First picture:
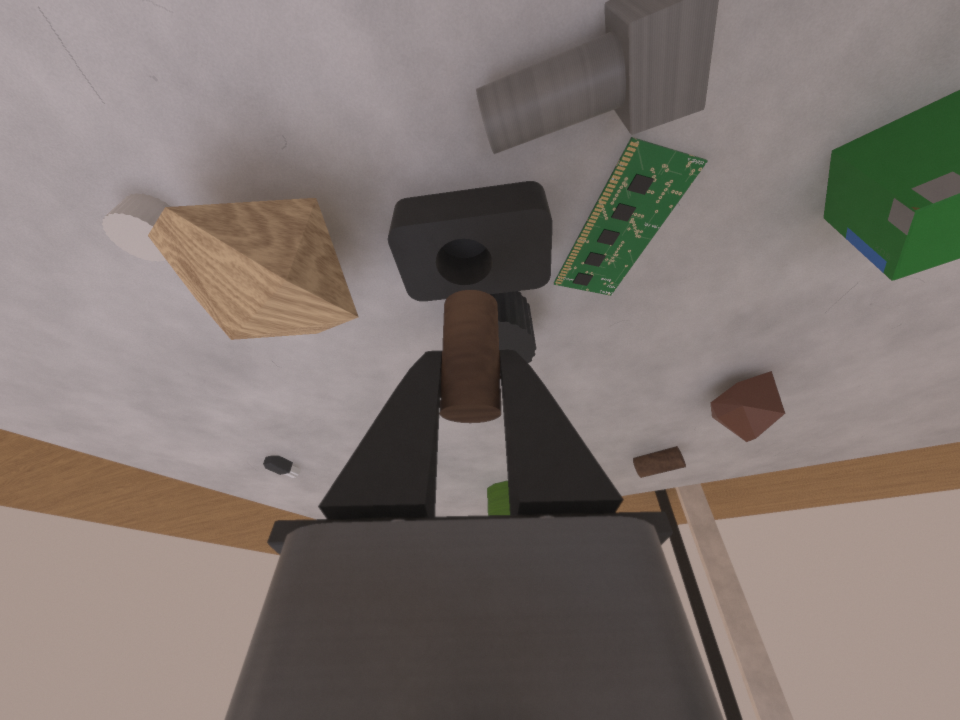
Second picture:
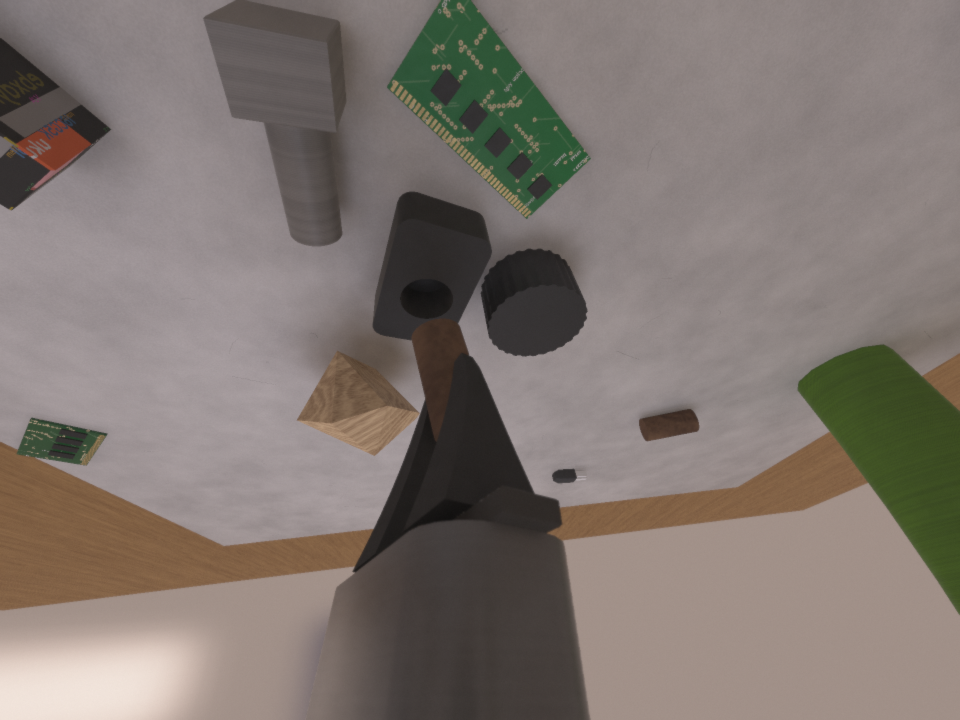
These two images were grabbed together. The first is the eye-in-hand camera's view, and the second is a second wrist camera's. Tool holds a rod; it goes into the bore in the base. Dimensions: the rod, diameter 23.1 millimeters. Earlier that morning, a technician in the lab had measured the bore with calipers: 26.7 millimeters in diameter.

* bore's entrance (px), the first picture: (464, 263)
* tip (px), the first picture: (470, 306)
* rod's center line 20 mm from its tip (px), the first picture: (470, 346)
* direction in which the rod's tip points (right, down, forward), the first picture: [-0.01, -0.89, 0.45]
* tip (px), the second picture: (436, 335)
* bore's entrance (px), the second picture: (427, 299)
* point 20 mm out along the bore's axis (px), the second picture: (428, 328)
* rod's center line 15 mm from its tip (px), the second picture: (444, 361)
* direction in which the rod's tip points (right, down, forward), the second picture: [-0.28, -0.81, 0.52]
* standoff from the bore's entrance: 26.1 mm
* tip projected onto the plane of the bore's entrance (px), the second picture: (434, 297)
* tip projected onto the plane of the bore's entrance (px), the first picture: (470, 267)
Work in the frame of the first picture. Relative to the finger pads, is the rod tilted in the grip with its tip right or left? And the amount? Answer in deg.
right, 1°
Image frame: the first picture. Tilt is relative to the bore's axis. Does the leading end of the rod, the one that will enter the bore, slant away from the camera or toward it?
toward
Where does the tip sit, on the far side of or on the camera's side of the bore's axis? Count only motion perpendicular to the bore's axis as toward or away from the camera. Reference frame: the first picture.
far side
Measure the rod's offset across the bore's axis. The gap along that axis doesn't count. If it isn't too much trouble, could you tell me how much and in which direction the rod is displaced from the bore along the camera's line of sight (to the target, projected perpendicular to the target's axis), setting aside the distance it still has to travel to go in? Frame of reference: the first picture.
2.6 mm away from the camera
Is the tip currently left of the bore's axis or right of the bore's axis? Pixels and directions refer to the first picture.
right
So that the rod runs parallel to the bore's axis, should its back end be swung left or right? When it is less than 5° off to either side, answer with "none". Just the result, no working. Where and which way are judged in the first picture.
none
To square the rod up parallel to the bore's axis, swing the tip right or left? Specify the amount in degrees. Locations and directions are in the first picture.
left, 1°
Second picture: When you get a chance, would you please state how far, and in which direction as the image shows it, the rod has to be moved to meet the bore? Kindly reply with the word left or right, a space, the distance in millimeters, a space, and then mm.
left 3.7 mm
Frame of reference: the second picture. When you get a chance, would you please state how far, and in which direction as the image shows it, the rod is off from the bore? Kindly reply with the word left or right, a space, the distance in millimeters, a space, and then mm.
right 3.7 mm
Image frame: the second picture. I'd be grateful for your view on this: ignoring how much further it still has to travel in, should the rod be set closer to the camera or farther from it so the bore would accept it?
farther
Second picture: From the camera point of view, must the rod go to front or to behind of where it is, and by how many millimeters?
To behind, 1.4 mm
